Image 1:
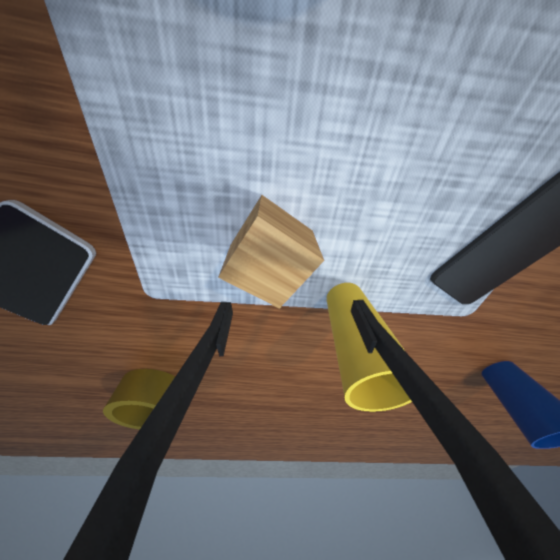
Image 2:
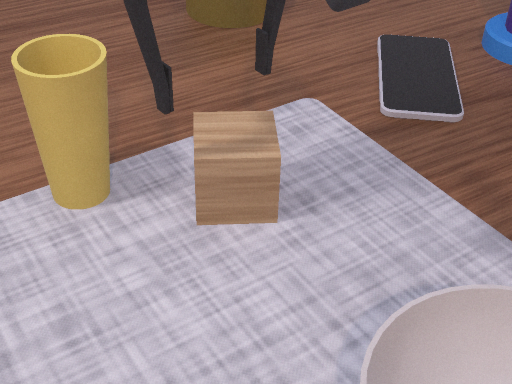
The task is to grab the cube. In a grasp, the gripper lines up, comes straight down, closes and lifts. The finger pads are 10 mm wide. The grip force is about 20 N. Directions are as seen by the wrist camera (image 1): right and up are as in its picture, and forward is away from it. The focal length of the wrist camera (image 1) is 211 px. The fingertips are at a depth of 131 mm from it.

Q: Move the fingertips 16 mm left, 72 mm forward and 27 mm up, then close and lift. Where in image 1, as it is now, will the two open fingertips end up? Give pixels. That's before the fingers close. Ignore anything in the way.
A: (232, 269) and (309, 268)

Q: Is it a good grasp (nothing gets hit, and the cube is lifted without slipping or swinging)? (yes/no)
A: no

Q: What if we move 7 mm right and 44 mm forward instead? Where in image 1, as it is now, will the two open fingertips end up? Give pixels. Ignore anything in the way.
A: (252, 300) and (341, 299)

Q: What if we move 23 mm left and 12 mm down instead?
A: (195, 326) and (314, 324)
